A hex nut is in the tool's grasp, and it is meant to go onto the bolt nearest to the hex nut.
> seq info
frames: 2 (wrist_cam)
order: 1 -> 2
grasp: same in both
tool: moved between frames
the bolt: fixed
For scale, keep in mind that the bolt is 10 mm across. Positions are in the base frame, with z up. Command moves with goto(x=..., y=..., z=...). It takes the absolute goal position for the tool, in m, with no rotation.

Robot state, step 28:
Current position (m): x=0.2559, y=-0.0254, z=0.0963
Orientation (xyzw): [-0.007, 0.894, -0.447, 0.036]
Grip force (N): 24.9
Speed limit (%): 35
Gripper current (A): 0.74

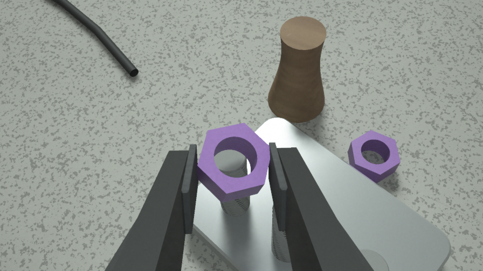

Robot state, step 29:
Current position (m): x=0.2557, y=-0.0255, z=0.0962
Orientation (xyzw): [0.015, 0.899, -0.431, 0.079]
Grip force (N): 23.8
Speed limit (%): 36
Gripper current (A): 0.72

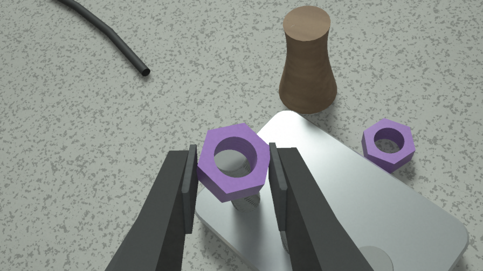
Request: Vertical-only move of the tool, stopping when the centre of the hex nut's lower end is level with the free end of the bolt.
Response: goto(x=0.2557, y=-0.0255, z=0.0921)
